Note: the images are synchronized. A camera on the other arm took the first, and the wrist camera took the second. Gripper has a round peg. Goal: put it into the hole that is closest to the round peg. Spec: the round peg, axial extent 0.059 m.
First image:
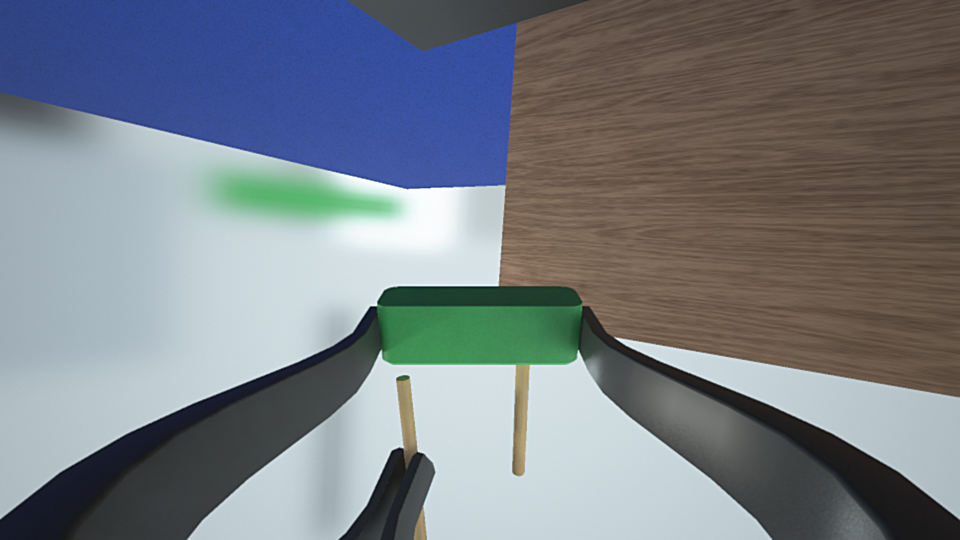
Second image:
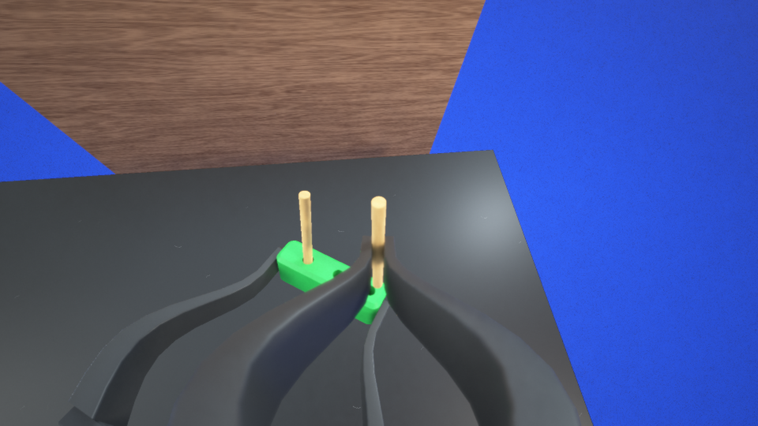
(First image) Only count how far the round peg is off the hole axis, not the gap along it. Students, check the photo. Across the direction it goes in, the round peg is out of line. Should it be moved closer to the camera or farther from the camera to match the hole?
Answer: Closer

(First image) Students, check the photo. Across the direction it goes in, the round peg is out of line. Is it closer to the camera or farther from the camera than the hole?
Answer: Farther

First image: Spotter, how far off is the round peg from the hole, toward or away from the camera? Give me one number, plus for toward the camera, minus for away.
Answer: -0.8 mm

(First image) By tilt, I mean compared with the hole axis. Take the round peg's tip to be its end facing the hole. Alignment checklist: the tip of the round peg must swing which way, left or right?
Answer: right

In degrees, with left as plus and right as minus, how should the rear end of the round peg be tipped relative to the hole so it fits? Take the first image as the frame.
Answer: +2°

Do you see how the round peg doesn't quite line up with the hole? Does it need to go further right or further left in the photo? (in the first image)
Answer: It needs to go further right.

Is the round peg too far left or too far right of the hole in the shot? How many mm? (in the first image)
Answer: Left, 2.6 mm

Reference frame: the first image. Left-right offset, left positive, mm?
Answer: 2.6 mm

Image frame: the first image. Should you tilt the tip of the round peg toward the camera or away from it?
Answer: toward
